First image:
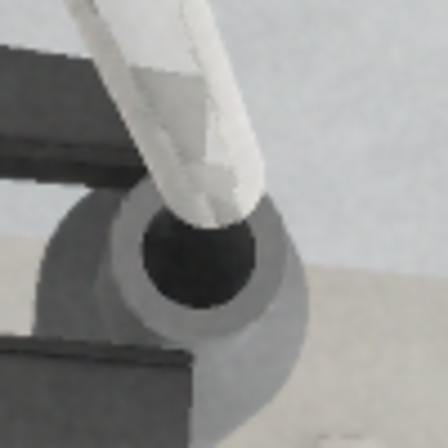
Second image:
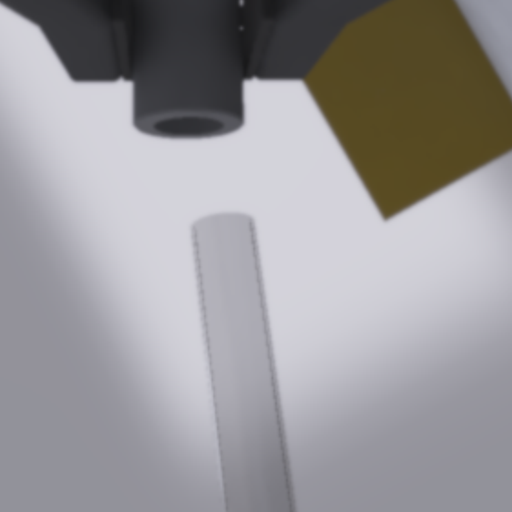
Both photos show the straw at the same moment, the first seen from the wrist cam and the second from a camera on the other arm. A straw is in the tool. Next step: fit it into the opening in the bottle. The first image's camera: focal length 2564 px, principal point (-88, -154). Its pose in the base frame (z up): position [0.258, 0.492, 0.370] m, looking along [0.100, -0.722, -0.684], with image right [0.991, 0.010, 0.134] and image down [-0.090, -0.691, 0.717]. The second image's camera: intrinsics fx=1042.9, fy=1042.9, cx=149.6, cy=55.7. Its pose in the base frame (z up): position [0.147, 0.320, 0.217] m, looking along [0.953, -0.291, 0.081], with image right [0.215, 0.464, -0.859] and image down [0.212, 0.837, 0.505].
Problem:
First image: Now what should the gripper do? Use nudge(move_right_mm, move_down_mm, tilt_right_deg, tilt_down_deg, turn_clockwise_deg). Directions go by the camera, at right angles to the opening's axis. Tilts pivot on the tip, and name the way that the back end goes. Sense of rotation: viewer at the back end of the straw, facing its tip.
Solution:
nudge(-0.2, 4.9, 10, 6, 0)
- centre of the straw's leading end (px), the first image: (211, 176)
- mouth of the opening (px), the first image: (199, 251)
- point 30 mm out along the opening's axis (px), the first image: (224, 204)
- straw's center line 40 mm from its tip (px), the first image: (155, 45)
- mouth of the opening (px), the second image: (188, 126)
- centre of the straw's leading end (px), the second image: (222, 224)
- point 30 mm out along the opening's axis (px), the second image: (192, 322)
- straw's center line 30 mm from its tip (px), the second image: (248, 429)
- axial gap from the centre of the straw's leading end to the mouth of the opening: 15.5 mm
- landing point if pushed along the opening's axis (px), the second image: (219, 125)
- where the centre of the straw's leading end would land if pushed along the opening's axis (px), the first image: (199, 201)

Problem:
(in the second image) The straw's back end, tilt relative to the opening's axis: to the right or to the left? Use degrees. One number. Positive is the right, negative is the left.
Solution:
5

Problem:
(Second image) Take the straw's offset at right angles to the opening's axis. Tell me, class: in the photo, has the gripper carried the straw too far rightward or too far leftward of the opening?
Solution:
It has carried it too far rightward.

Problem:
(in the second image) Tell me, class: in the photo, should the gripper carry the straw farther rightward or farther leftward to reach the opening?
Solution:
It should carry it farther leftward.
